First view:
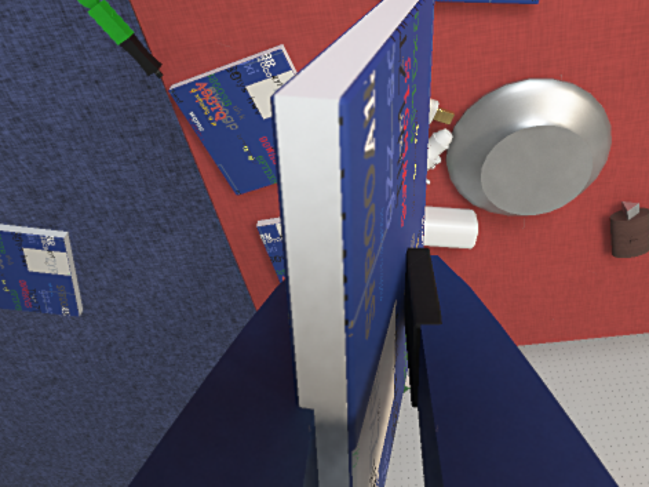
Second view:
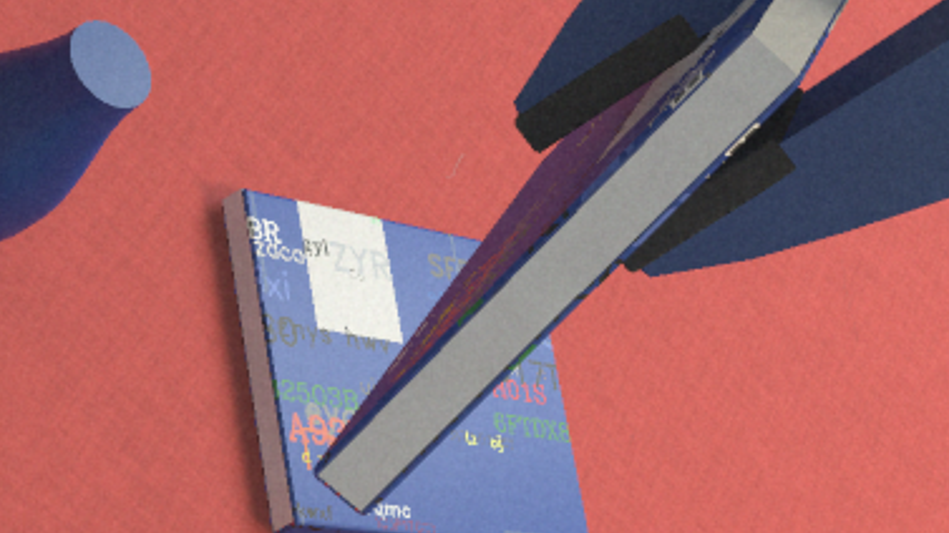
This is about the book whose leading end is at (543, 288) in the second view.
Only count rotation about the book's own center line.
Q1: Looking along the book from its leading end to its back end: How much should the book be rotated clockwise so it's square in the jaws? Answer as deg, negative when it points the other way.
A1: 12
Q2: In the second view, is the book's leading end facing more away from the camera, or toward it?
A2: Toward
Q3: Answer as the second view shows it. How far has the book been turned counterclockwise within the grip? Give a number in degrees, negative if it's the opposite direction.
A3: 12
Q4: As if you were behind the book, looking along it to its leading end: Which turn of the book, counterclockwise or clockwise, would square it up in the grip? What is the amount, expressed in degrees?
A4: 12 degrees counterclockwise
